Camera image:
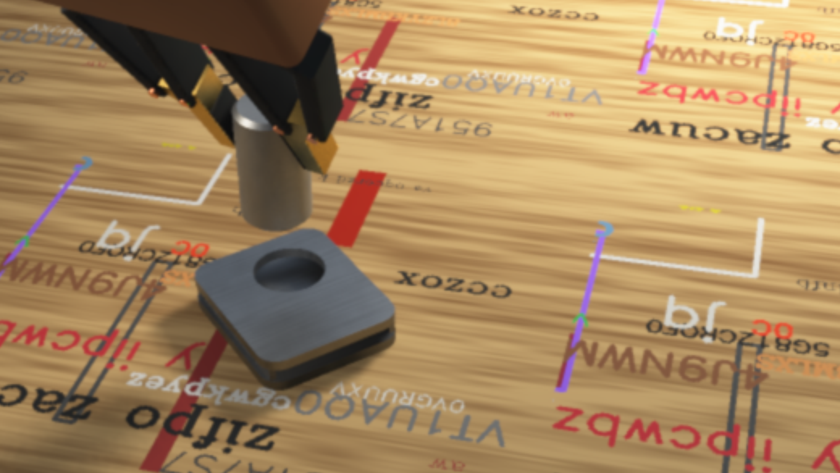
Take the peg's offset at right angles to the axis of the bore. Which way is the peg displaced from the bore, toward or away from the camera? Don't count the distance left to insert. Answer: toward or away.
toward
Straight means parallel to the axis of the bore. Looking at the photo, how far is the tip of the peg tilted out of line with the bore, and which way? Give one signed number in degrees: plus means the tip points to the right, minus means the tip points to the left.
-2°
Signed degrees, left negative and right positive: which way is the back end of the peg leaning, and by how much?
+2°
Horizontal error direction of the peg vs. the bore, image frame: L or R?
L
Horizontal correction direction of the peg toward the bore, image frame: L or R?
R
